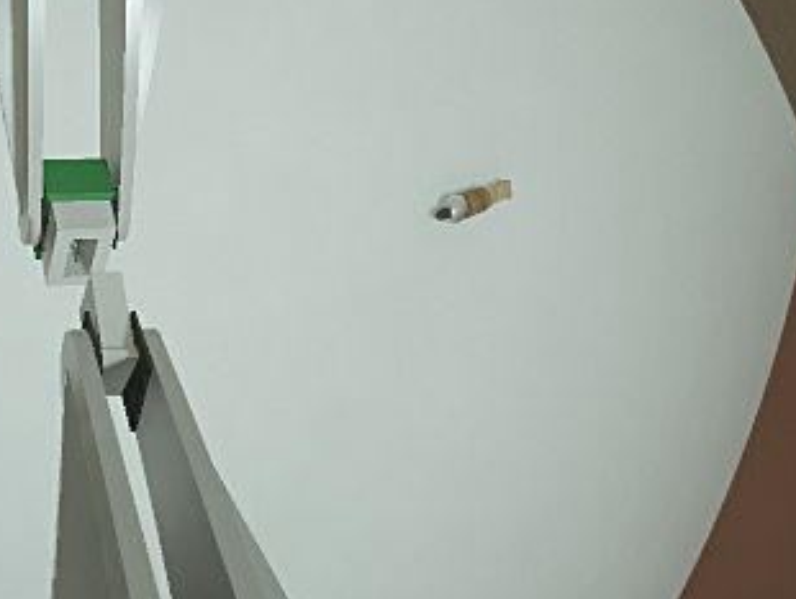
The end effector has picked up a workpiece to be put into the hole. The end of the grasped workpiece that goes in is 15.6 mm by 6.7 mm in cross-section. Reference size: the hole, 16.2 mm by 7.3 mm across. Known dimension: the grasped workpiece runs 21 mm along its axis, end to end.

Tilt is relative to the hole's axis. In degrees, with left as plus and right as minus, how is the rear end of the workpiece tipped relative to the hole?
+3°
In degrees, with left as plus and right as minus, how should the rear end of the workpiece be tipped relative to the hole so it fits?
-3°
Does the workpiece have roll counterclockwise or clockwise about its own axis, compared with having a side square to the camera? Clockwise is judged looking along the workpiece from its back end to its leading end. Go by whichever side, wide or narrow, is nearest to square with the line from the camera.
clockwise
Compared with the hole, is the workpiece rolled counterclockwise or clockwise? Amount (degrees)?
0°
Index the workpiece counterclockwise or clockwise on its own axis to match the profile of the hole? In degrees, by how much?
0°
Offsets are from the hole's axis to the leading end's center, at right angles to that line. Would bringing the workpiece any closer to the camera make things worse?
Yes
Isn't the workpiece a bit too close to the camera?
Yes
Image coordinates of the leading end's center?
(99, 290)
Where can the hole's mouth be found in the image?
(80, 258)
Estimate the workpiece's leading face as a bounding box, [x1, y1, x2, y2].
[78, 269, 121, 309]
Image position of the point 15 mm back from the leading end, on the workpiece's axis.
(108, 350)
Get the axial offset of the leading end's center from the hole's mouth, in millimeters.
28.2 mm
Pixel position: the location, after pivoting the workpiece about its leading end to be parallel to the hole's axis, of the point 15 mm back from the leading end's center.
(111, 349)
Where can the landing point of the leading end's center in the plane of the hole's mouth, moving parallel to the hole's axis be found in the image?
(78, 194)
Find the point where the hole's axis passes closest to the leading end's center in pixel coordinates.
(98, 349)
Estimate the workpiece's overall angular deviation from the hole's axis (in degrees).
3°
